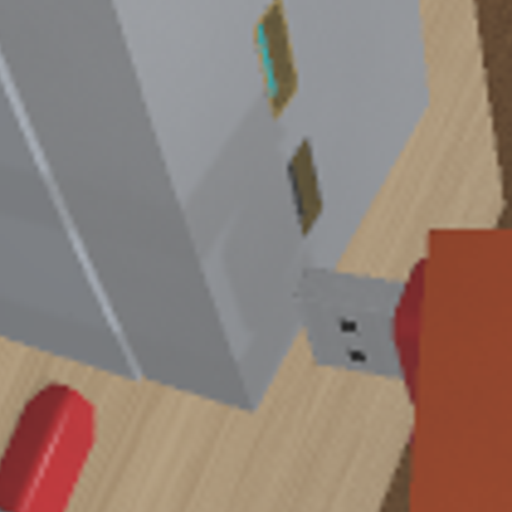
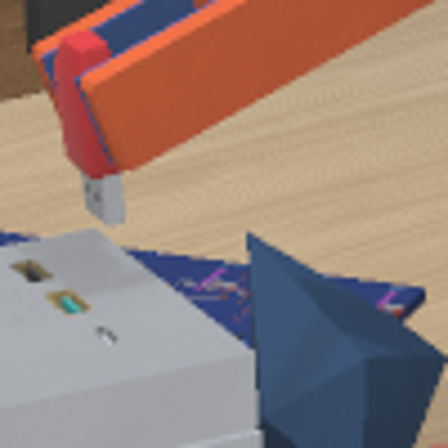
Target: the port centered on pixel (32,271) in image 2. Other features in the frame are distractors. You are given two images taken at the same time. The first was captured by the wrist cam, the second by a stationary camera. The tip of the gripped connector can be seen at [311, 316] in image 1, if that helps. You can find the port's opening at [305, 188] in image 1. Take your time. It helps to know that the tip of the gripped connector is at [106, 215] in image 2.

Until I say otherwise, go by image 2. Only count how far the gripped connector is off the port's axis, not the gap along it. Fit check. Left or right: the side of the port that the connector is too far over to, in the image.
Right
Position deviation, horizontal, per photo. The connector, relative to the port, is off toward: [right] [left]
Right
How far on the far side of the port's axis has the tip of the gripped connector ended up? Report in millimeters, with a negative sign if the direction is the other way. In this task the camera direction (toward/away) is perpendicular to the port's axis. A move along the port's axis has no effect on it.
6.0
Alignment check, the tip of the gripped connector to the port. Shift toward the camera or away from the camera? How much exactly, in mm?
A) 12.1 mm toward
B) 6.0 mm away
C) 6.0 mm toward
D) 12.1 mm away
C
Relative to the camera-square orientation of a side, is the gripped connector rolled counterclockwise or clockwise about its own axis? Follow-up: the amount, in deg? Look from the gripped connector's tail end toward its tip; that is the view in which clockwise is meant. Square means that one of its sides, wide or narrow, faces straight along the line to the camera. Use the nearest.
Unclear from this view: somewhere between 11° clockwise and 26° counterclockwise. I'd look again from closer, or from another side.
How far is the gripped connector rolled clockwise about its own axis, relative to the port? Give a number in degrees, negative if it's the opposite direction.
0
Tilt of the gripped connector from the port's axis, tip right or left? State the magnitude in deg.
Right, 4°
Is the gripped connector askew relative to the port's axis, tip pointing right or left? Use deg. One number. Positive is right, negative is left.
4
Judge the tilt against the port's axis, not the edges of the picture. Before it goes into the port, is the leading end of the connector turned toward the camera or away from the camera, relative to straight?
away
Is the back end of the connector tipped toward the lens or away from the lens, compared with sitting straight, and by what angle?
Toward the lens, 4°
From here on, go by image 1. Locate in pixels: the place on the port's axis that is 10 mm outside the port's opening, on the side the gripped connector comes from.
[381, 206]
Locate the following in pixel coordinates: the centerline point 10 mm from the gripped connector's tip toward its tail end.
[396, 331]
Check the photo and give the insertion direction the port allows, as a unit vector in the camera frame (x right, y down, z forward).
[-0.95, -0.26, 0.20]
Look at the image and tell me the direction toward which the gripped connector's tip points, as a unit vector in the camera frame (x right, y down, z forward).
[-0.97, -0.16, 0.19]
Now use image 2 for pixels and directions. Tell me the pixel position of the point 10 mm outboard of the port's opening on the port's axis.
[28, 226]
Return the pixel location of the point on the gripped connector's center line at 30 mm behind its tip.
[88, 81]
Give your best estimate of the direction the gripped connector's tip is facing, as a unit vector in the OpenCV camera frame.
[0.11, 0.84, 0.53]
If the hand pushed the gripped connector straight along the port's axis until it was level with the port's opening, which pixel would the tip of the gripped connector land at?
[108, 256]
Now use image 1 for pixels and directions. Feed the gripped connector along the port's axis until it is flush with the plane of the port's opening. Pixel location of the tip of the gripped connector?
[238, 296]
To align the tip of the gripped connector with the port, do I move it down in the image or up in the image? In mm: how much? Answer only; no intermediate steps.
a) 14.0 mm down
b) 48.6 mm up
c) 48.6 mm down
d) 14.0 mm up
d
